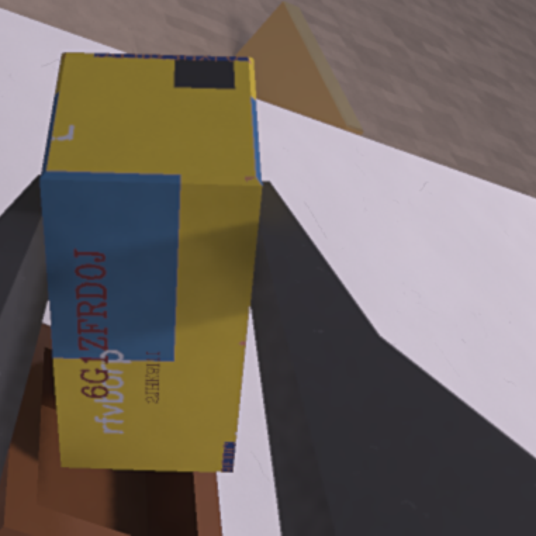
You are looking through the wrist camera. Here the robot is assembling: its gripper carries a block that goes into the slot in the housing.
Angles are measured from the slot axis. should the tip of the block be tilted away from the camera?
no
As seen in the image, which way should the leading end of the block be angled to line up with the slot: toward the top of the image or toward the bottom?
top
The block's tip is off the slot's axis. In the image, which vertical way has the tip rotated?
Down
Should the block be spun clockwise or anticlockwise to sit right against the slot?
anticlockwise
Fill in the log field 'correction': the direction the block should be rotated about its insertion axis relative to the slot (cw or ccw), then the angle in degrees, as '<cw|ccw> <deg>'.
ccw 4
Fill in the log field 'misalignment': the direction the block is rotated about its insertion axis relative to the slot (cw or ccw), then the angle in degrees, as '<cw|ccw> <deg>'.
cw 4
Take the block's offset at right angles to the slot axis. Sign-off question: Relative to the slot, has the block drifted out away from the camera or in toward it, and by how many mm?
Out away from the camera, 3 mm
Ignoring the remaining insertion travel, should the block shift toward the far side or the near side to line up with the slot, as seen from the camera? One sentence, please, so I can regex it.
It should shift toward the near side.
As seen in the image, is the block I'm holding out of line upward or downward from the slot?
upward
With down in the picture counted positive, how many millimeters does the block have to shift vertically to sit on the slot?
2 mm
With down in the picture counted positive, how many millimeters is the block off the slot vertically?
-2 mm
